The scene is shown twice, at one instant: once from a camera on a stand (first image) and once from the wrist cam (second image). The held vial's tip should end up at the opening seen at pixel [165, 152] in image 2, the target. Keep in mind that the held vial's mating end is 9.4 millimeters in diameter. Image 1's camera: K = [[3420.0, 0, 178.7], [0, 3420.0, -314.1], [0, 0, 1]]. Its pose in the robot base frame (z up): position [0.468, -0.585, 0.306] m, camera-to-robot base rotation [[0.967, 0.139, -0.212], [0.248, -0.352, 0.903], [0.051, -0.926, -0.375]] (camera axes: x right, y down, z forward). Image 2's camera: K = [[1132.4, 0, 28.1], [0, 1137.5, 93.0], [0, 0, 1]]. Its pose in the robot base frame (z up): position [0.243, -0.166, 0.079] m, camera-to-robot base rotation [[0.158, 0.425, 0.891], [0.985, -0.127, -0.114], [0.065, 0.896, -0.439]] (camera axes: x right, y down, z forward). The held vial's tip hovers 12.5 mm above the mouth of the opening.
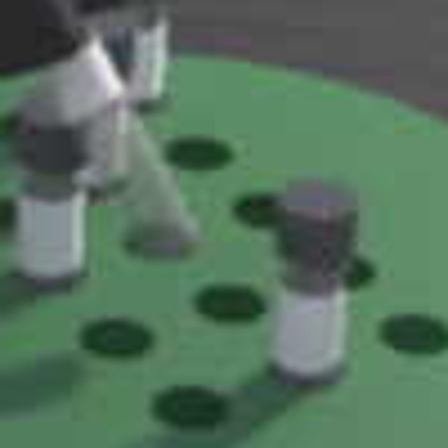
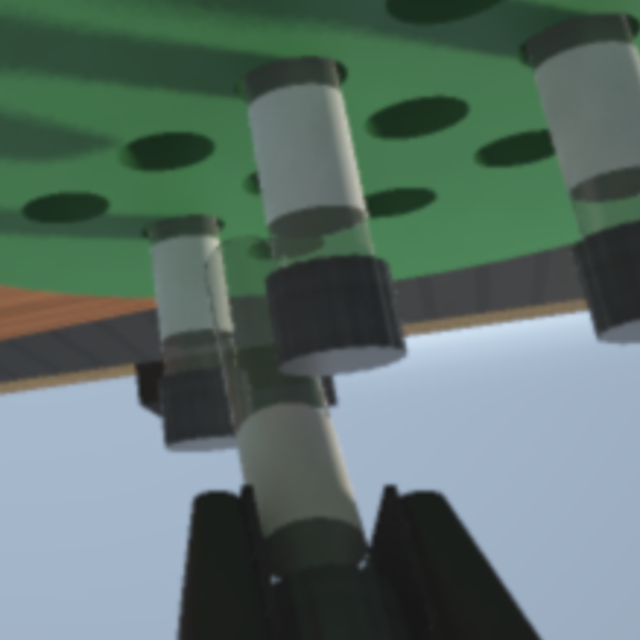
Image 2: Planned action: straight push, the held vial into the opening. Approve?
Not yet. Tilt the held vial's back end 2° left and 32° to the far side, pivoting on its leading end. Move the held vial 7.1 mm left and 6.2 mm to the near side. Then slide it straight in.
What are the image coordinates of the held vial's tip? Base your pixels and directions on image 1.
(172, 248)
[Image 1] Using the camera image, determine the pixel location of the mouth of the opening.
(116, 338)
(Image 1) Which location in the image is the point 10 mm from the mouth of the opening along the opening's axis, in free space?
(119, 280)
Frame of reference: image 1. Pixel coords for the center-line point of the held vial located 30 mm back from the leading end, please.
(78, 75)
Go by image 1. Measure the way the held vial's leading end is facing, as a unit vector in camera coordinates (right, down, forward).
[0.46, 0.87, 0.18]
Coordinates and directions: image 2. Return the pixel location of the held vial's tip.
(243, 264)
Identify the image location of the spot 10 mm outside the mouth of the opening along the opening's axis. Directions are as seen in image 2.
(176, 234)
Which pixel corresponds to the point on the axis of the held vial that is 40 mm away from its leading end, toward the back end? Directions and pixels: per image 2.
(318, 573)
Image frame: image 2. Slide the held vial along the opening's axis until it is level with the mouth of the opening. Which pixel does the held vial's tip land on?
(228, 164)
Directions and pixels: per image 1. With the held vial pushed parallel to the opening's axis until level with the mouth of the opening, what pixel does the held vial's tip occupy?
(168, 320)
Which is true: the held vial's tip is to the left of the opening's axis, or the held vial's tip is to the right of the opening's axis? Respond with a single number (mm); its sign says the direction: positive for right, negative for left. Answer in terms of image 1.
7.5
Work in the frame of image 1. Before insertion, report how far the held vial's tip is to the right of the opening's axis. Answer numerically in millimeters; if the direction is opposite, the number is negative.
7.5
